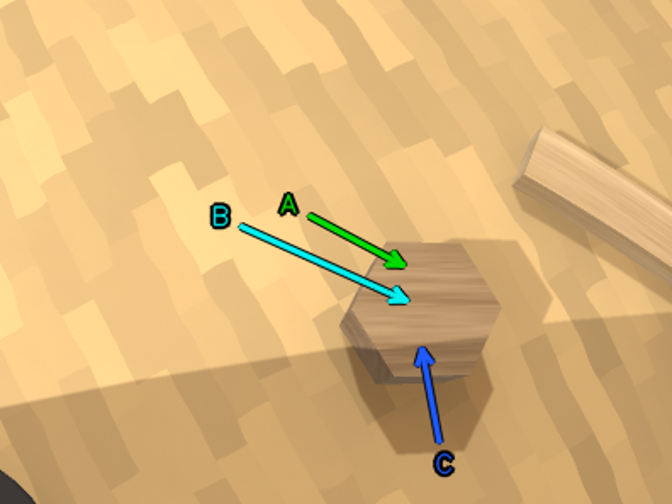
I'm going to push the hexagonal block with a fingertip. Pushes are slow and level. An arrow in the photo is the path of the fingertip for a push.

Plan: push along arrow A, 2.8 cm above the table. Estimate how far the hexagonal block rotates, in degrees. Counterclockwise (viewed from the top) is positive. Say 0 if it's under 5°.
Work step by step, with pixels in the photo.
The push goes from (310, 216) to (402, 265).
In the photo, it goes mostly right.
The center of mass is at (417, 316). Projected to the push's height, it's at (425, 310).
The push's line passes above the center of mass.
Pushing right, above the center of mass, turns it clockwise.
Answer: -8
